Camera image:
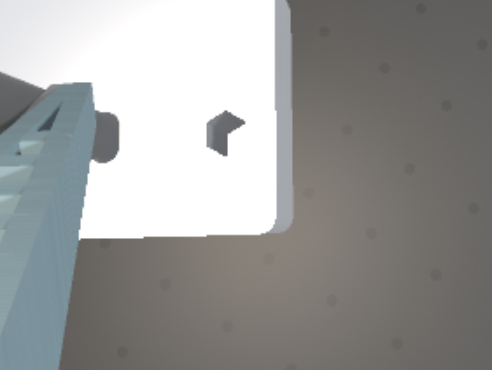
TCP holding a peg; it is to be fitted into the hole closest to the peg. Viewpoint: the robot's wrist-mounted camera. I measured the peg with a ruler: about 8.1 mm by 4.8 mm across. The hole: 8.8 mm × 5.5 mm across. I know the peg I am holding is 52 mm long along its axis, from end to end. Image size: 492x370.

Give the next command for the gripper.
It's lined up and straight, so push it straight in.
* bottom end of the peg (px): (93, 134)
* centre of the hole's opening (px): (104, 137)
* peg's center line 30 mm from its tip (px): (28, 114)
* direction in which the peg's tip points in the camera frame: [0.05, 0.27, 0.96]
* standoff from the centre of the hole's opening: 6 mm
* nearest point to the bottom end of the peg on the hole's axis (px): (94, 134)
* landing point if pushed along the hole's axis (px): (103, 137)
